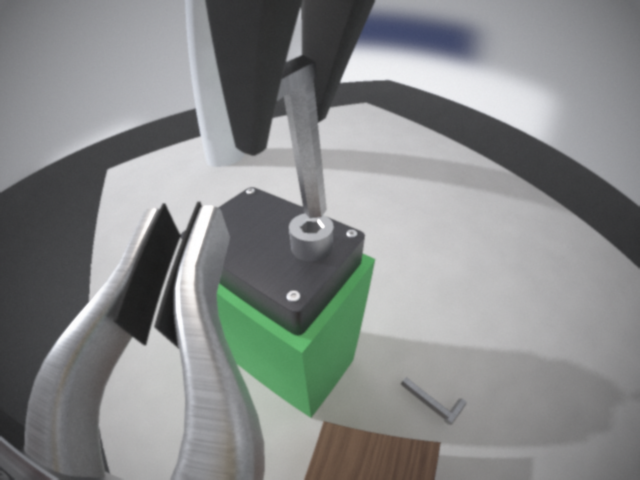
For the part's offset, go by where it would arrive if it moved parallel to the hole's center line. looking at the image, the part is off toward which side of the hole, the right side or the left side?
the right side
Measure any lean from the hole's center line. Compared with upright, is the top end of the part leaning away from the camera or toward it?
toward
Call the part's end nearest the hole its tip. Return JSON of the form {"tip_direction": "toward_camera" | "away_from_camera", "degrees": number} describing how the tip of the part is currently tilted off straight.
{"tip_direction": "away_from_camera", "degrees": 7}
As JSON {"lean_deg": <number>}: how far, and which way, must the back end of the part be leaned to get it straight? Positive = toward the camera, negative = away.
{"lean_deg": -7}
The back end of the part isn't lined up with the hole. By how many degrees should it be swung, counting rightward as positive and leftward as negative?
+5°
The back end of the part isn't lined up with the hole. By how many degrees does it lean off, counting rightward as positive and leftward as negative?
-5°
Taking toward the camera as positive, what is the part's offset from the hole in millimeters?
3 mm
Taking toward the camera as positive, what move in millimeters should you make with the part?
-3 mm
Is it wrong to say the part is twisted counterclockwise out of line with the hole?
No
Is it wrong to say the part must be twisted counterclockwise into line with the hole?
Yes
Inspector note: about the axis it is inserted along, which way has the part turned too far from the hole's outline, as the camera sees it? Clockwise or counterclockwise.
counterclockwise
